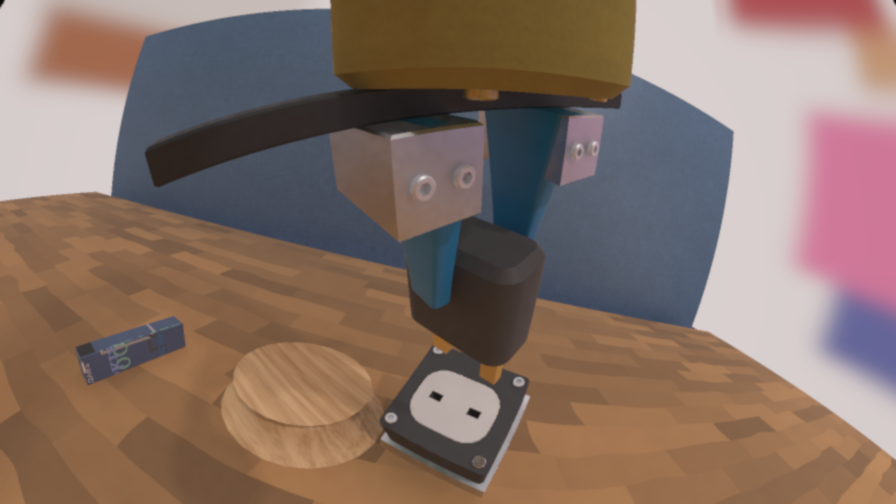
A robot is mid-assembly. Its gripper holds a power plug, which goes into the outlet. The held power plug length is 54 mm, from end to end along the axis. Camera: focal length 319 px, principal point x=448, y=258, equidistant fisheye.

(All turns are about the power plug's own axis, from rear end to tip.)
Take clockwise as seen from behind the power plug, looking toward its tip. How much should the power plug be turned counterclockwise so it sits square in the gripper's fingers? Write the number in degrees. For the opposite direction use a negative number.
-12

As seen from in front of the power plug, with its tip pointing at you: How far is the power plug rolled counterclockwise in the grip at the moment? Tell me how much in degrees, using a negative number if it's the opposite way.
-12

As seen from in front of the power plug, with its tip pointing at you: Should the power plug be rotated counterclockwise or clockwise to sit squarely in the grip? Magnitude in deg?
12 degrees counterclockwise

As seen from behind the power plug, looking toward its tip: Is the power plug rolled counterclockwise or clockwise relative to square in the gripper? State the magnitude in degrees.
12 degrees counterclockwise
